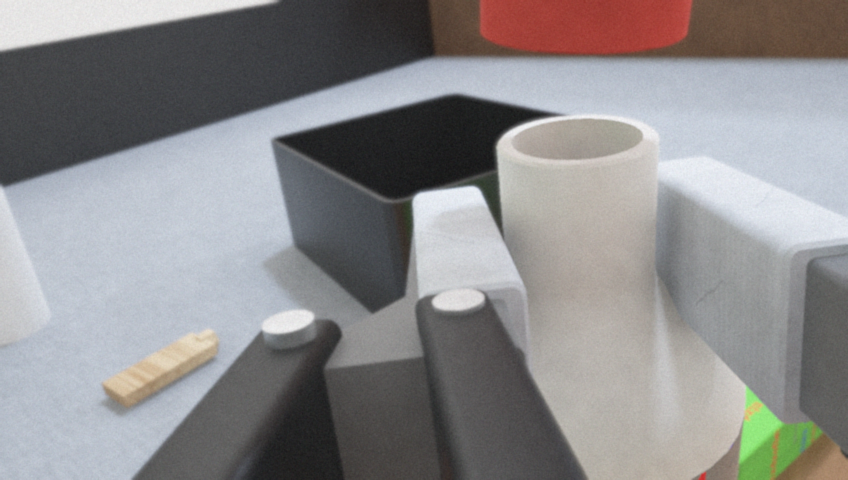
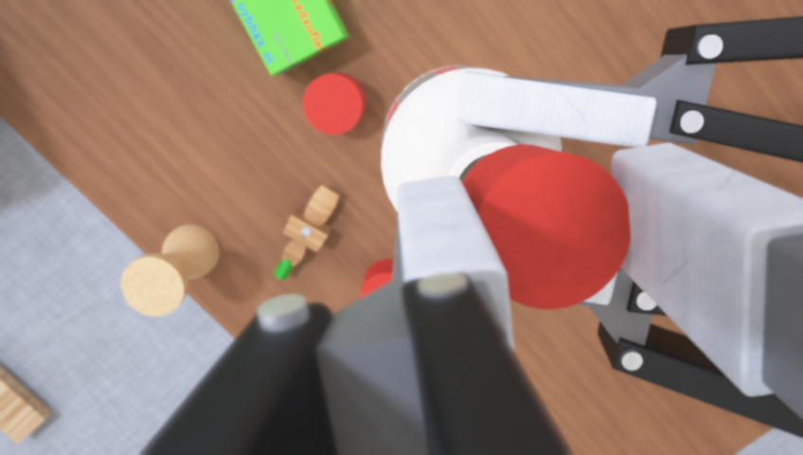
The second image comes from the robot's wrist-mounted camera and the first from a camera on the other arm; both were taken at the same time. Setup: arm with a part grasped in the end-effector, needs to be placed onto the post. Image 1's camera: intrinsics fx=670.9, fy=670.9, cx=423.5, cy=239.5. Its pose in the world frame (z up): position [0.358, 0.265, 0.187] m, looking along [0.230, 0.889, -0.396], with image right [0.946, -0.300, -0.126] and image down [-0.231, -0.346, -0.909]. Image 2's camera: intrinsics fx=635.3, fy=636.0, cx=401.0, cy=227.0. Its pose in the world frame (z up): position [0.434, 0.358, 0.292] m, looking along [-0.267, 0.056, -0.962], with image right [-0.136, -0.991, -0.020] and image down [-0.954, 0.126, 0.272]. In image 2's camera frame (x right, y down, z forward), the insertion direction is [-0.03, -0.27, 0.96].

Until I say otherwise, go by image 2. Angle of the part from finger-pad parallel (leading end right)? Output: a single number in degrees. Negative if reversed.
-3
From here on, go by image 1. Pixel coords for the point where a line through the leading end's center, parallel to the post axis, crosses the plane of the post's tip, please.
[582, 141]
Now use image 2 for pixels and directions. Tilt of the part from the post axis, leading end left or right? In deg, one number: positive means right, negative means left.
-3
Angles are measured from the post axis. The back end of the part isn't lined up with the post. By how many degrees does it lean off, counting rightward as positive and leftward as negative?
+3°
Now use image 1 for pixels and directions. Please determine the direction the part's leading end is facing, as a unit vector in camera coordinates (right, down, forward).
[0.03, 0.88, 0.47]
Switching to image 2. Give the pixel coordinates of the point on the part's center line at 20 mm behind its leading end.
[552, 232]
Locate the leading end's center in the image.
[520, 210]
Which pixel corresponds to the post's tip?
[496, 194]
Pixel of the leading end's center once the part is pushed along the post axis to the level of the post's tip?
[506, 193]
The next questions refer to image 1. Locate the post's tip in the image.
[575, 137]
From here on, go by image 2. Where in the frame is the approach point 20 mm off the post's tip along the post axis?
[515, 219]
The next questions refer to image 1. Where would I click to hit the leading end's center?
[580, 32]
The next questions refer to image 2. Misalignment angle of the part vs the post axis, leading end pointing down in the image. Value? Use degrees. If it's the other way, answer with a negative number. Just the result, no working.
5
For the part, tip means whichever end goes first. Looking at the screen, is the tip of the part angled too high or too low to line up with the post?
Too low
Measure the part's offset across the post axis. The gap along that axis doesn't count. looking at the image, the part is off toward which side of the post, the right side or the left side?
the right side
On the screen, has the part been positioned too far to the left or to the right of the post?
It has been positioned too far to the right.
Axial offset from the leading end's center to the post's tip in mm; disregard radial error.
14.3 mm
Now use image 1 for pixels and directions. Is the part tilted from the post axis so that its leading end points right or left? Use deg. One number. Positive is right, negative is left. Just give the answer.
-5
